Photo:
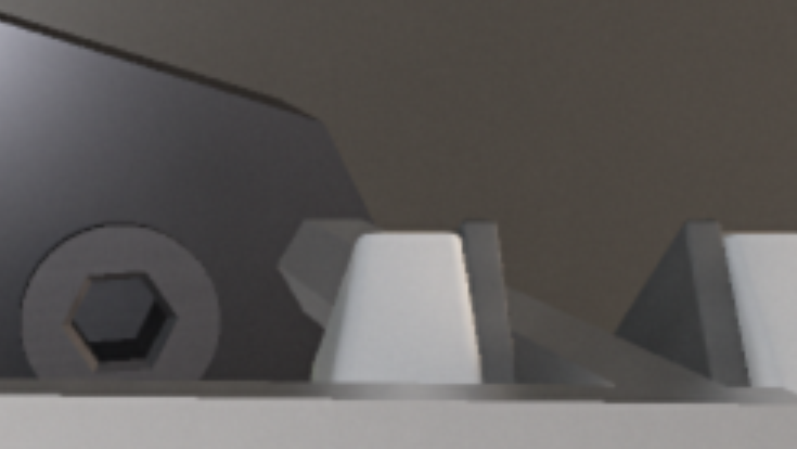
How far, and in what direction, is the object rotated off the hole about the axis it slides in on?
4 degrees clockwise

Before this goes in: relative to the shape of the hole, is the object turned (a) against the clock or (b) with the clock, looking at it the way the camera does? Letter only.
b

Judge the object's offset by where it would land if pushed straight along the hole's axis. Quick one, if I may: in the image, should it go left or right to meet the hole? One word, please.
left

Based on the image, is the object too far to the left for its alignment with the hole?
No

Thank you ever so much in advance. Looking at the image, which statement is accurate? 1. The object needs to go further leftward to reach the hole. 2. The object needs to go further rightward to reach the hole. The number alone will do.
1

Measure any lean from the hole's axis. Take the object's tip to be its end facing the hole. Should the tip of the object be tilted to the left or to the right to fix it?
The tip should be tilted to the left.

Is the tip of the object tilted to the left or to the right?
The tip is tilted to the right.

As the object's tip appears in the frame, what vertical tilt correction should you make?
Tip tilted up

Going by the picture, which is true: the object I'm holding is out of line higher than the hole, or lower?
higher
